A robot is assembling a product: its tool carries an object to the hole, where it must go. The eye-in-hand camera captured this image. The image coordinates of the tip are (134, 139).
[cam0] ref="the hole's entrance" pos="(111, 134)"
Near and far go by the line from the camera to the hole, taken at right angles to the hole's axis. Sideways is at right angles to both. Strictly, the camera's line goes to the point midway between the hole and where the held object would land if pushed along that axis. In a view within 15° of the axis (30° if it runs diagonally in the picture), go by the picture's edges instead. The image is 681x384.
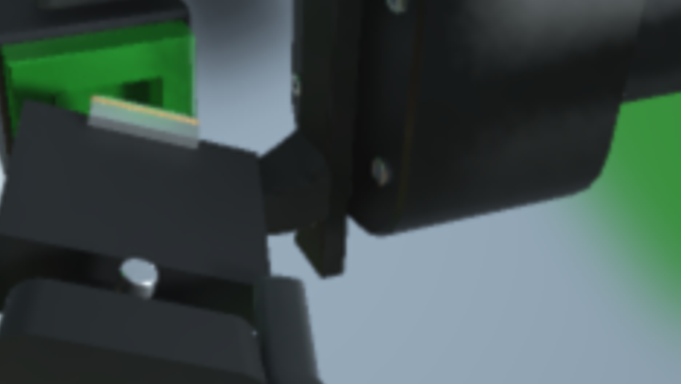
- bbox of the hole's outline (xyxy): [54, 79, 162, 187]
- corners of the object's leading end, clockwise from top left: (103, 96), (184, 114), (164, 180), (86, 163)
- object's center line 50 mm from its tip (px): (119, 368)
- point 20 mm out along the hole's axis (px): (143, 195)
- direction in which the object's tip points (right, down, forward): [-0.02, -0.57, 0.82]
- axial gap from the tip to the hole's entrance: 0.73 cm
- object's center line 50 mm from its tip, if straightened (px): (244, 336)
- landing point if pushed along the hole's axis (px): (123, 119)

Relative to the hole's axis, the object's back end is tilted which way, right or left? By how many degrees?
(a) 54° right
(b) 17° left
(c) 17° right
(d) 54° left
b

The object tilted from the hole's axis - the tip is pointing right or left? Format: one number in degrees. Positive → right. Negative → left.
17

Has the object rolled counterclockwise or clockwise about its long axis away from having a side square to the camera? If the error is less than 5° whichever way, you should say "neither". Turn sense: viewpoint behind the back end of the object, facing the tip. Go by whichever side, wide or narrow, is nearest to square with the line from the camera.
clockwise

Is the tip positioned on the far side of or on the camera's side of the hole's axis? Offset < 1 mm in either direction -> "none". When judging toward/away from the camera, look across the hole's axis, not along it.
camera's side

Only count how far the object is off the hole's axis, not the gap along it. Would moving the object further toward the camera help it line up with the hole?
No

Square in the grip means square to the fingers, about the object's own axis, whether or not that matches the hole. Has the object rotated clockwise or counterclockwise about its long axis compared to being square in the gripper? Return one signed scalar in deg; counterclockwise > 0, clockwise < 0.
-16

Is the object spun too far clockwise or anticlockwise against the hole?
clockwise
